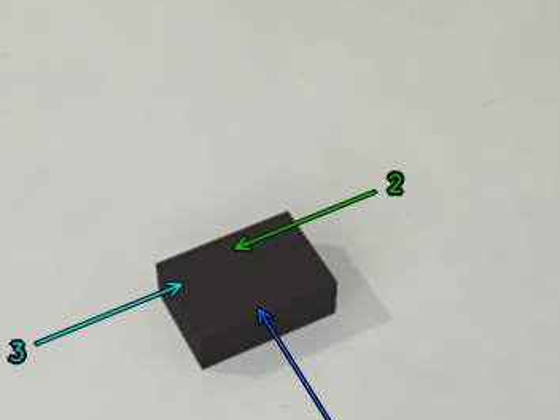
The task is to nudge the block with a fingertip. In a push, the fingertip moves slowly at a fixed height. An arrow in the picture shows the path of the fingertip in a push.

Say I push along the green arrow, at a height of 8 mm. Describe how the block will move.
It slides, and turns counterclockwise by about 45° (seen from above).

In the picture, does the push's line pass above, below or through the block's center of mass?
Above it

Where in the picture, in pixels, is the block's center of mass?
(246, 288)

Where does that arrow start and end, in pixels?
From (374, 191) to (235, 248)
